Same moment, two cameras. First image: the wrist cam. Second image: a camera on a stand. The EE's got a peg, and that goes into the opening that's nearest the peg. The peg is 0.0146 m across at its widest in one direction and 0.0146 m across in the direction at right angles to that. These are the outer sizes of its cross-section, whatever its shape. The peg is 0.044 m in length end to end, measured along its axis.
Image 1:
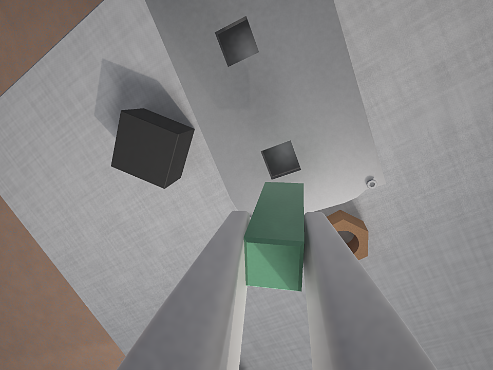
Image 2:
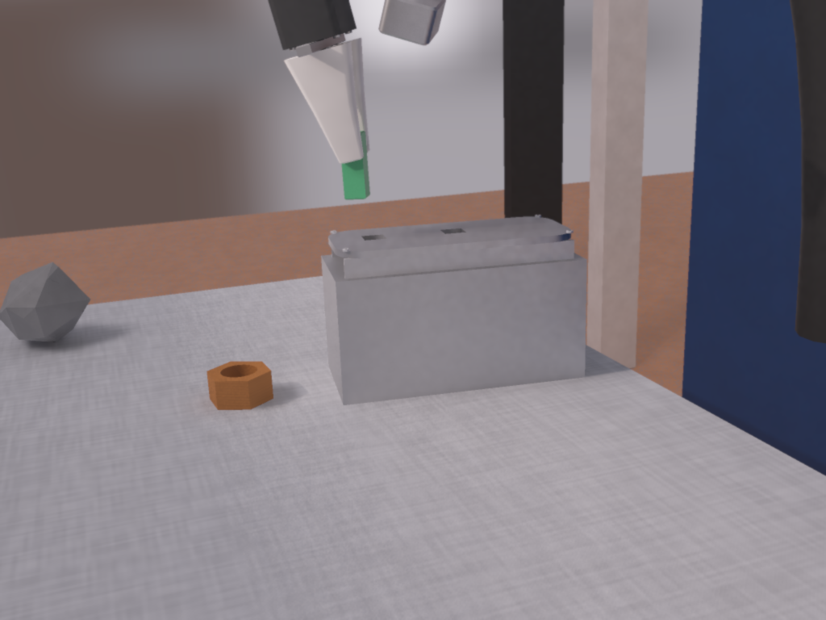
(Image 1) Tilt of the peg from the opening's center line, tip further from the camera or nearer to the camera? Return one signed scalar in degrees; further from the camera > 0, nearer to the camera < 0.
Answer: -2

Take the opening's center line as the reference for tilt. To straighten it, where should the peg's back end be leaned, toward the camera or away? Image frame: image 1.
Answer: It should be leaned toward the camera.

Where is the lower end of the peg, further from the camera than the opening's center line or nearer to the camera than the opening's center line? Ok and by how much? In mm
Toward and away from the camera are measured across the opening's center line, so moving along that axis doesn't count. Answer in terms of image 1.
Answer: further, 8 mm

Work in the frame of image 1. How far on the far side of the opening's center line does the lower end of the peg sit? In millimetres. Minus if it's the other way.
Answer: 8

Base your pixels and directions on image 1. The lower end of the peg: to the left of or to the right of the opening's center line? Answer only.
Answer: right

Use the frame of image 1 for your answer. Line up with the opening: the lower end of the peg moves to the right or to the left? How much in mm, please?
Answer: left, 5 mm

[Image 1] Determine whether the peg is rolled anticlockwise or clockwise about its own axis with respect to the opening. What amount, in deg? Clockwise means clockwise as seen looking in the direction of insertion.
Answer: clockwise, 21°
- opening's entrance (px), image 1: (280, 160)
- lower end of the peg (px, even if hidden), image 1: (283, 199)
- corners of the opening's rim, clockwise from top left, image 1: (260, 151), (290, 140), (301, 169), (271, 179)
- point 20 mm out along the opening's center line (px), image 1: (277, 171)
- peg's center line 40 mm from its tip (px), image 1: (274, 258)
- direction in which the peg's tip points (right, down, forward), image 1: [0.19, -0.33, 0.92]
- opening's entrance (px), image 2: (373, 237)
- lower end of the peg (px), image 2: (357, 197)
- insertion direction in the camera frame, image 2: [0.04, 0.96, 0.28]
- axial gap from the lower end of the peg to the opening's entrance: 28 mm
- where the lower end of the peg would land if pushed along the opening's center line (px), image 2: (359, 238)
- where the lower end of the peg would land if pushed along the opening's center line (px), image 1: (287, 179)
